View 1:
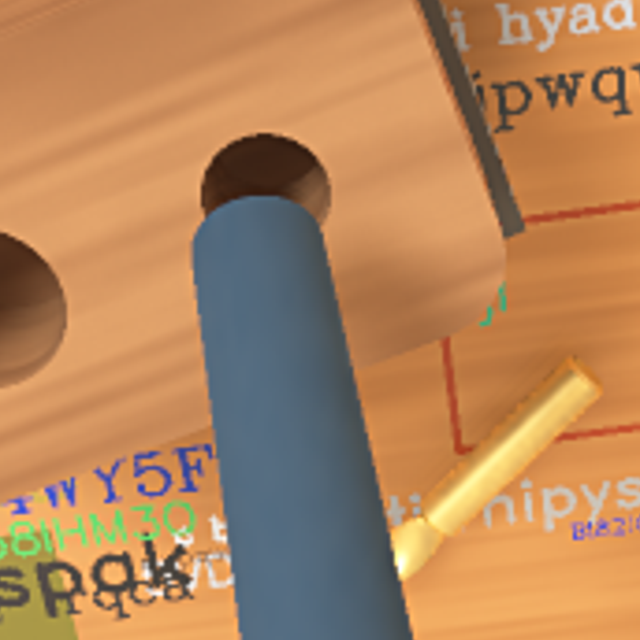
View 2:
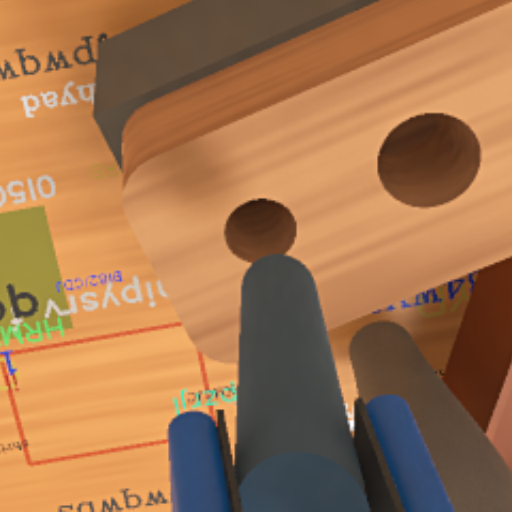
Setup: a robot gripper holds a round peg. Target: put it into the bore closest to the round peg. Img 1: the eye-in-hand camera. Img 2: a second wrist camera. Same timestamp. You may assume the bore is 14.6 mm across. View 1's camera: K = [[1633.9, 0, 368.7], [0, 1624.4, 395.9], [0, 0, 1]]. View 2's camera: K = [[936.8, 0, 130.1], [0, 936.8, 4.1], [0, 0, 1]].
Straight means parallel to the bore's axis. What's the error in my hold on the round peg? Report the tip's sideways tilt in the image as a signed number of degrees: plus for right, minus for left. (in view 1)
-9°
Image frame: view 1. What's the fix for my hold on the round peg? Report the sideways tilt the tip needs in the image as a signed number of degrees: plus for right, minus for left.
9°
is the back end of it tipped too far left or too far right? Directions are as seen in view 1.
right
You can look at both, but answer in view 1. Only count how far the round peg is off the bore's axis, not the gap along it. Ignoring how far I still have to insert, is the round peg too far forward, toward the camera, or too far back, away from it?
It's too far forward.
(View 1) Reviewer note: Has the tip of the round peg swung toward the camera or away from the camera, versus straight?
The tip has swung 17° toward the camera.
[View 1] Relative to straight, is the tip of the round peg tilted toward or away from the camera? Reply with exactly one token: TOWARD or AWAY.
TOWARD
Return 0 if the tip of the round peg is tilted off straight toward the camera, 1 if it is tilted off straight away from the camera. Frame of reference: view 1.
0
